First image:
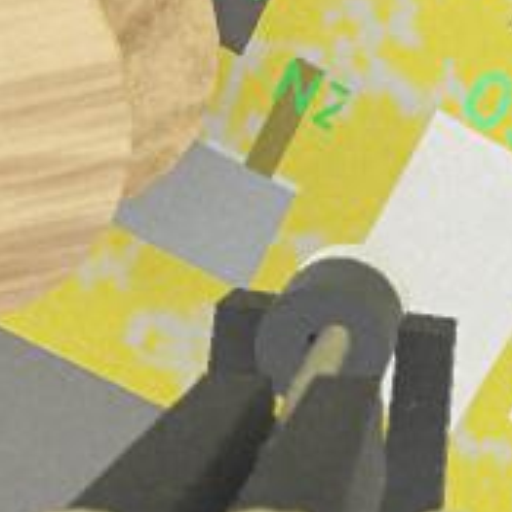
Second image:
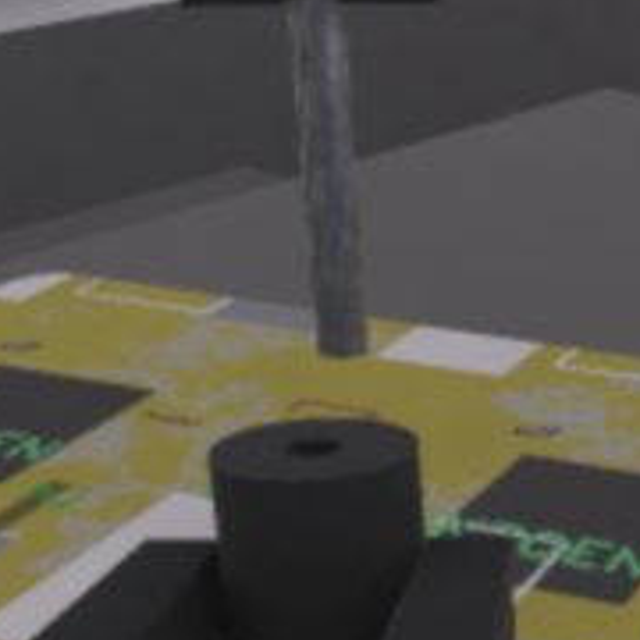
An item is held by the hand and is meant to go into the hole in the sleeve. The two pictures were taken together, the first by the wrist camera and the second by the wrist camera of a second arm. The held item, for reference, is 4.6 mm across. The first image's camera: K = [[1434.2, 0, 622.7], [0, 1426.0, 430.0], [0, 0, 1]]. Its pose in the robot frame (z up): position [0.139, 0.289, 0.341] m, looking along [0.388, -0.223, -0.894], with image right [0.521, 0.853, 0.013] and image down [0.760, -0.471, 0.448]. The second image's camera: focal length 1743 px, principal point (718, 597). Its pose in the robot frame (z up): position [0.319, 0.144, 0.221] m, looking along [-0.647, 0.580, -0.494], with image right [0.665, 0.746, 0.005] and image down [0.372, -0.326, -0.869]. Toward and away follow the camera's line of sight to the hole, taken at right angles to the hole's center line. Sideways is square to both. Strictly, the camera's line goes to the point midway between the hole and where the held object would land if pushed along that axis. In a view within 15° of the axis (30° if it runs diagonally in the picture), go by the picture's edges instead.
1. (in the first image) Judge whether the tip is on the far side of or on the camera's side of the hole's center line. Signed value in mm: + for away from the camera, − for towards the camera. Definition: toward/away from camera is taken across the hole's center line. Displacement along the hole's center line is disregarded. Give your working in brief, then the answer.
The first image: tip at (334, 341), hole at (322, 350)
The second image: tip at (343, 351), hole at (314, 447)
Let g be the gap along the axis, d the offset away from the first image's camera, and s the offset to the right in the first image
s ≈ 0.8 mm
In the first image it looks -1.9 mm out along the axis: 0.33 g + 0.94 d - 0.01 s = -1.9
In the second image it looks 8.5 mm out along the axis: 0.95 g - 0.24 d - 0.17 s = 8.5
Solving: g = 7.9 mm, d = -4.8 mm
So: -4.8
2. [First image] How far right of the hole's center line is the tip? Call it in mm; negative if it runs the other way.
0.8
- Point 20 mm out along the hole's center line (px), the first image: (295, 394)
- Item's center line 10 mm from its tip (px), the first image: (322, 365)
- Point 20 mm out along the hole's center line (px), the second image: (293, 225)
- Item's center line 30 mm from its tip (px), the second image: (315, 5)
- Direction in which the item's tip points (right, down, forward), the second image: [-0.01, 0.91, 0.42]
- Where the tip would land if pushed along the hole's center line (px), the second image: (350, 433)
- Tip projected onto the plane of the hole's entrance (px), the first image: (343, 325)
